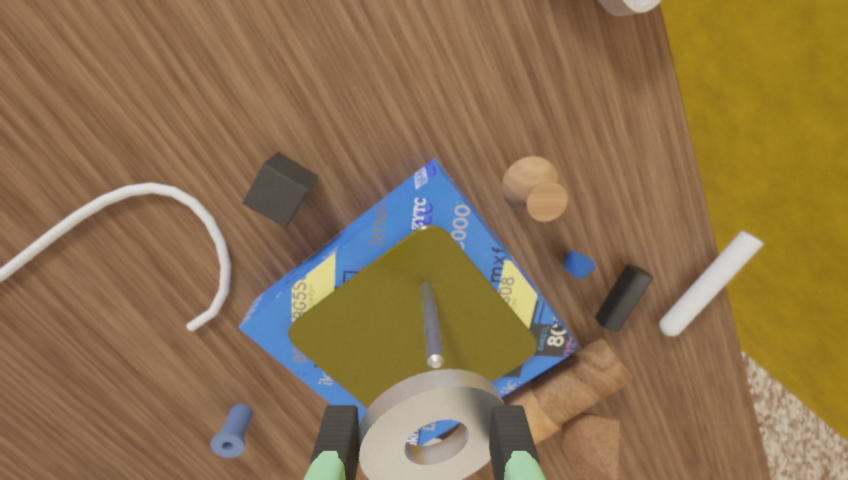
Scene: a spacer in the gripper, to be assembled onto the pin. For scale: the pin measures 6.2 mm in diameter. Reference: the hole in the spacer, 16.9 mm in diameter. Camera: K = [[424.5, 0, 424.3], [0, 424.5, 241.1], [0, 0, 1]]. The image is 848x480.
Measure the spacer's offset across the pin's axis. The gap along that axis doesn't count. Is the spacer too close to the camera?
Yes.

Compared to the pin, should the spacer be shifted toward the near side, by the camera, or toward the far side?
Toward the far side, 15.0 mm.

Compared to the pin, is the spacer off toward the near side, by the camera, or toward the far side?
Toward the near side, 15.0 mm.

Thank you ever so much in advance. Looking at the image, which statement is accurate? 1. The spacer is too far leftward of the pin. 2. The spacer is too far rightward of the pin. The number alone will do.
1

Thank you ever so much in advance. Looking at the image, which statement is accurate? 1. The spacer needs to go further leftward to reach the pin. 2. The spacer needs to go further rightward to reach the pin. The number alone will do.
2

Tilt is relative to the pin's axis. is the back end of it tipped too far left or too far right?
right

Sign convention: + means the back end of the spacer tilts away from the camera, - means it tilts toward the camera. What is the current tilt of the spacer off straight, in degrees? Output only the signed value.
+6

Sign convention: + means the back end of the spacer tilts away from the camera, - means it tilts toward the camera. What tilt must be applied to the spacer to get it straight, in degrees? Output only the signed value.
-6
